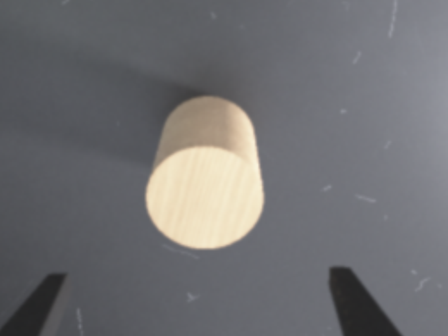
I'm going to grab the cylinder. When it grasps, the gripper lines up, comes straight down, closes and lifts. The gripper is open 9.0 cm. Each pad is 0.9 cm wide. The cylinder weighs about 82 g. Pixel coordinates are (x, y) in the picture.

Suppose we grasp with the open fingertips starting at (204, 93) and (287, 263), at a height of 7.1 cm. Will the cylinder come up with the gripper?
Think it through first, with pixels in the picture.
Way in: clear.
Between the pads: nothing. They close 0.6 cm short of it.
Answer: No
